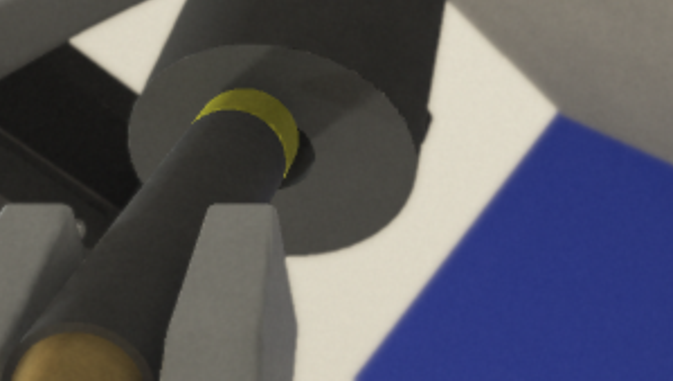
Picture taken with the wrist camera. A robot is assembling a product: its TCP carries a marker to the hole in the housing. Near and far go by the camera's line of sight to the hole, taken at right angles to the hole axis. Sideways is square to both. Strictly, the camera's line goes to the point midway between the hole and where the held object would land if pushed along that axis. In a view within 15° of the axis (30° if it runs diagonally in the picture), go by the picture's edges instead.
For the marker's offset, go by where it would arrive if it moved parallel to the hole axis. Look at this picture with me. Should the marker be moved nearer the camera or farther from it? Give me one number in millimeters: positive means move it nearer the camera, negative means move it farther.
-6.6 mm
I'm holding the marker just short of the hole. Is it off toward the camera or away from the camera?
It's off toward the camera.
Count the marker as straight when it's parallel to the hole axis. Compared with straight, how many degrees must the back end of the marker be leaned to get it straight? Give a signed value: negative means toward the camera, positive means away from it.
+18.6°
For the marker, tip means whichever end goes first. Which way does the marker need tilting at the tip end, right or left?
Left
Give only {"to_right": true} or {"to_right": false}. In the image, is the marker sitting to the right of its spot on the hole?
{"to_right": false}
